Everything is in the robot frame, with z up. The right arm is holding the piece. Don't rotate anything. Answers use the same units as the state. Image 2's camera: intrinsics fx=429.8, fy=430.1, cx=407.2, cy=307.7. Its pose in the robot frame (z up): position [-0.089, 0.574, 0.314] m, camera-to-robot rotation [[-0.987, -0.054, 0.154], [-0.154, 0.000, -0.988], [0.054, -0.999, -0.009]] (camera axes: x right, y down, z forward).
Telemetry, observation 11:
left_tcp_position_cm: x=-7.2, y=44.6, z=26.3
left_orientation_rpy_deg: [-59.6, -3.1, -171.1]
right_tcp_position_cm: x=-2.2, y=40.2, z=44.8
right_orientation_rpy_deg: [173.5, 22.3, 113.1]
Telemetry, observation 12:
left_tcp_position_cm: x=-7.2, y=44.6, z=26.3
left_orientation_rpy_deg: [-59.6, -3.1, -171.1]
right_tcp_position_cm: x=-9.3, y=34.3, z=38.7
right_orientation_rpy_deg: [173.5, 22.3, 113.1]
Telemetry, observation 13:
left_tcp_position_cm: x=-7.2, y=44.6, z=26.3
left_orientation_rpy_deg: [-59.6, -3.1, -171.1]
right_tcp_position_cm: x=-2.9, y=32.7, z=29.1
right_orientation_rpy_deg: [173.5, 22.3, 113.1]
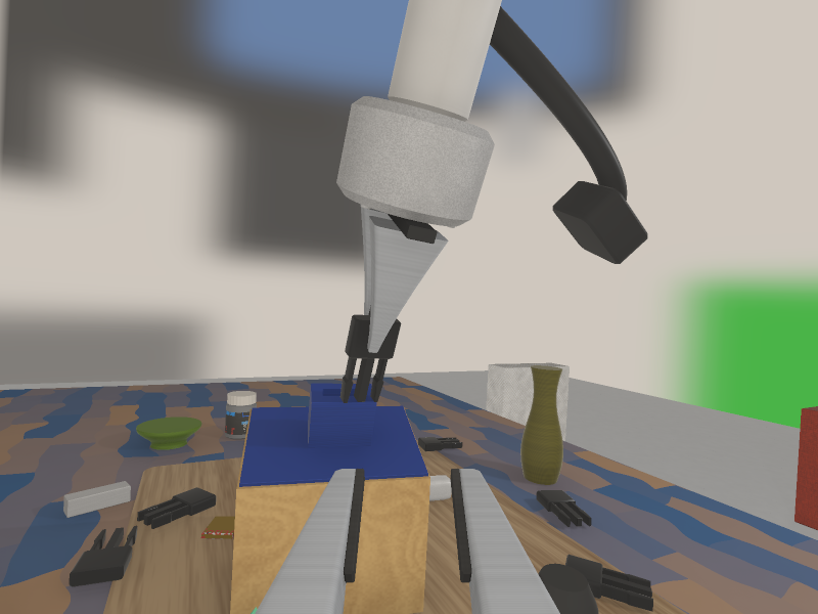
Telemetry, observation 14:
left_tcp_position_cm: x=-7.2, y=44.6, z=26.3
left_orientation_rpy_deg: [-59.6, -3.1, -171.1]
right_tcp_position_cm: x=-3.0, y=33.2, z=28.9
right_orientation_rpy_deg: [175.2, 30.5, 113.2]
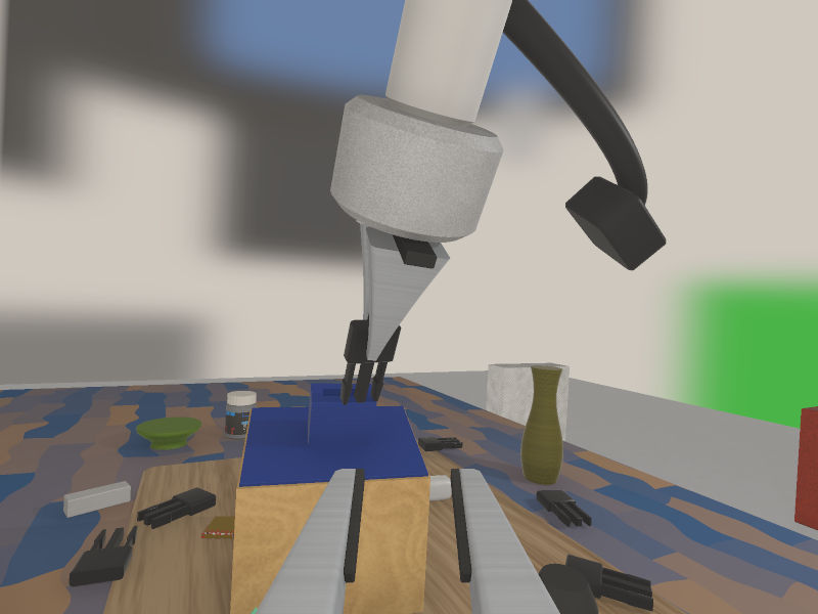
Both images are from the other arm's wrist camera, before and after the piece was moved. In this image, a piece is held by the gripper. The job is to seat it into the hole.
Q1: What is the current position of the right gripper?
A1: x=-3.0, y=33.2, z=28.9
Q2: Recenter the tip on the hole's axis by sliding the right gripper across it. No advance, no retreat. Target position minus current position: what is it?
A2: x=1.2, y=-0.5, z=0.4
